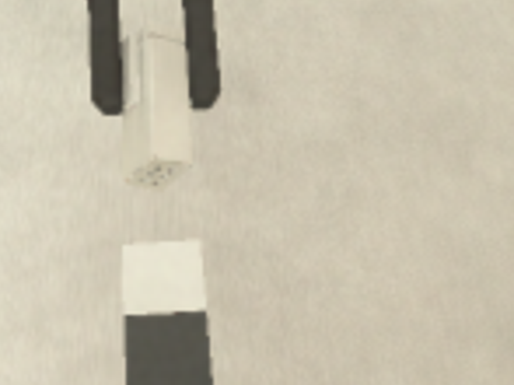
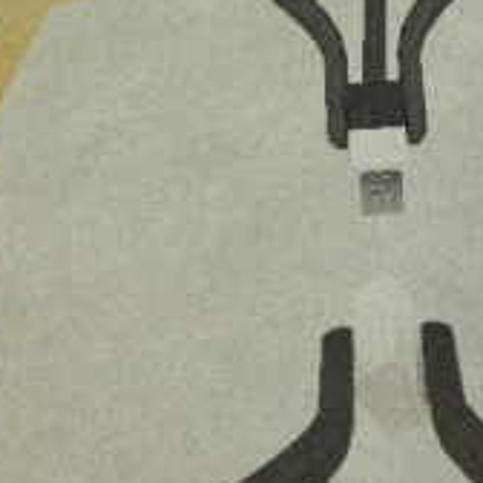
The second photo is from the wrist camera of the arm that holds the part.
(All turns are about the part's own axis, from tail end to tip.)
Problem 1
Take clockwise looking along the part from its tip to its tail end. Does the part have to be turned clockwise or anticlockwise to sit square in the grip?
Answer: anticlockwise
